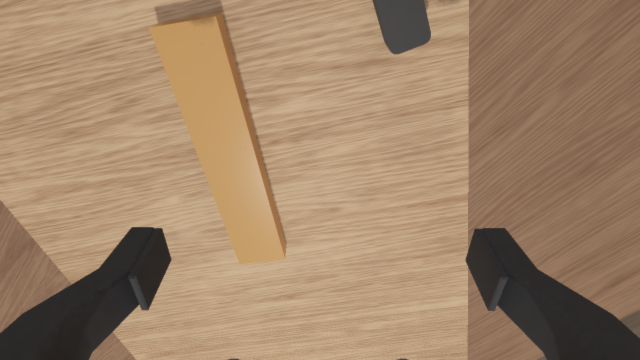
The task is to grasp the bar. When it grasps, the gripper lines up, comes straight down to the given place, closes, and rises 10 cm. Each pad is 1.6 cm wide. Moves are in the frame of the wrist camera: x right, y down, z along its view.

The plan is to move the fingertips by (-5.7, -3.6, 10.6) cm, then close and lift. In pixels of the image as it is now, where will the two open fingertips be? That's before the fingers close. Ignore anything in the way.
(147, 159) and (315, 160)

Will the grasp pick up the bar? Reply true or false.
true
